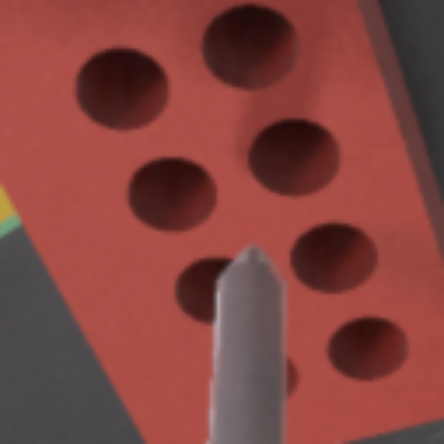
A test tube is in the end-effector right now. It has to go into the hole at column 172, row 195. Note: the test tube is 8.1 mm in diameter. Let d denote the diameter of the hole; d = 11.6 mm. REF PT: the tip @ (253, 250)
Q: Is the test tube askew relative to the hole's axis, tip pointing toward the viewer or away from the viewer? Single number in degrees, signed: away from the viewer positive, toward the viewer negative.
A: -3

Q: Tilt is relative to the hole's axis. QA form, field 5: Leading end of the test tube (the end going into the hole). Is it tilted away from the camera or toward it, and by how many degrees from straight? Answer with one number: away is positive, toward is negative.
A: -3°

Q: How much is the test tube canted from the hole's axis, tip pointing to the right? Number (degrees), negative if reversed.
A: +1

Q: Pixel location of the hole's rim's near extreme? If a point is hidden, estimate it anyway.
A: (173, 156)

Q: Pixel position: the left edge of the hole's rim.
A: (126, 193)

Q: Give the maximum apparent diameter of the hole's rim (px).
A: 91 px

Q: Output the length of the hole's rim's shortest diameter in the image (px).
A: 76 px

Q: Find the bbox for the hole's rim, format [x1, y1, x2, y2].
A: [126, 156, 217, 232]

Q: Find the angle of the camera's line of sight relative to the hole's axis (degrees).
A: 32°

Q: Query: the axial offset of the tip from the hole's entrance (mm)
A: 11.4 mm

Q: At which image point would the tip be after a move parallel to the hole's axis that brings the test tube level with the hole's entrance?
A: (253, 200)

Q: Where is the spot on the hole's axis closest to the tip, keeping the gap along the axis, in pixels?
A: (167, 245)
